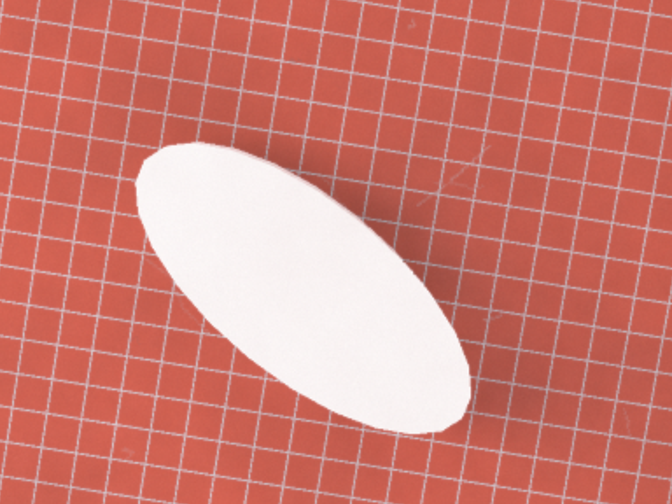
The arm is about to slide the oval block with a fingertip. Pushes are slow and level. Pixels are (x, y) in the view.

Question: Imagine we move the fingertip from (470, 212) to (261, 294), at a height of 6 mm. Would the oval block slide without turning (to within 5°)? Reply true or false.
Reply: true
